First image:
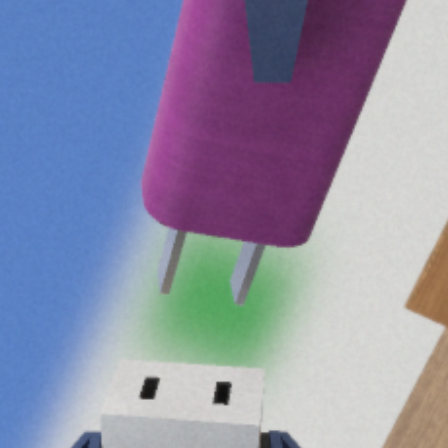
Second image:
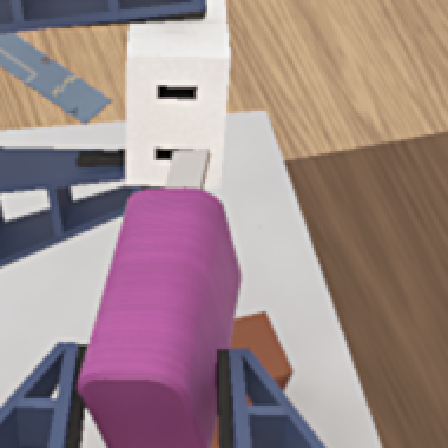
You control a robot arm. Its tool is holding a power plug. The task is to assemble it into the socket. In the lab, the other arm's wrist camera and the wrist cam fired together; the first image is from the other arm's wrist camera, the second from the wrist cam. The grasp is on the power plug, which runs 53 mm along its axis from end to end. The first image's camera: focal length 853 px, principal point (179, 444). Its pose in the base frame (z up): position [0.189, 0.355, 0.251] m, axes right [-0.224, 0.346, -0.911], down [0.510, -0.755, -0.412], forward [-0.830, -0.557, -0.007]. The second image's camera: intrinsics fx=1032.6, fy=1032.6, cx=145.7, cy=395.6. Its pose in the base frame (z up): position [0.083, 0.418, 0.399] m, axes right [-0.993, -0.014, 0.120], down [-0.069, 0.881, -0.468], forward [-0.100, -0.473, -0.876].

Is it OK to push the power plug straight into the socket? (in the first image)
No. Swing the power plug's back end 14° to the left and 11° away from the viewer, pivoting on its tip. Twist it 14° clockwise, as seen from its back end. Move the power plug 2.1 mm to the left and 4.3 mm toward the viewer. Then push it straight in.
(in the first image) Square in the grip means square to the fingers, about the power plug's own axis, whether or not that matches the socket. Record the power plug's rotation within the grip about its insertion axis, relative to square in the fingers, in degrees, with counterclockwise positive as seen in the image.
+15°
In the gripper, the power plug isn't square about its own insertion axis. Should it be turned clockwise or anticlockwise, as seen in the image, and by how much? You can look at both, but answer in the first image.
clockwise, 15°
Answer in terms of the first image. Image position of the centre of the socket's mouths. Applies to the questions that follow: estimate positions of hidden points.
(186, 390)
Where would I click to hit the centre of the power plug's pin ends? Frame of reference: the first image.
(199, 289)
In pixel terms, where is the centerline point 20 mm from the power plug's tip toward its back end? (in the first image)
(233, 182)
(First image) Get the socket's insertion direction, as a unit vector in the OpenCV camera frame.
[0.00, 0.82, 0.57]
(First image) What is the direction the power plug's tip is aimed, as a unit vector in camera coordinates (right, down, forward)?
[-0.24, 0.67, 0.70]
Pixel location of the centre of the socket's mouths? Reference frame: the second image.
(175, 124)
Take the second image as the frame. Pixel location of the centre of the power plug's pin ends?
(200, 178)
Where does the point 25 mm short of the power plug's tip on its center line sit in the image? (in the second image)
(176, 285)
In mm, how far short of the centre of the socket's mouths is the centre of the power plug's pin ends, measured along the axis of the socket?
17.0 mm
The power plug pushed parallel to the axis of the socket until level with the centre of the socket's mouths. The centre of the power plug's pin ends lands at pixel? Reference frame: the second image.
(198, 133)
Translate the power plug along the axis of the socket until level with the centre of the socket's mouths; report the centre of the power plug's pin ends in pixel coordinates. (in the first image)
(198, 378)
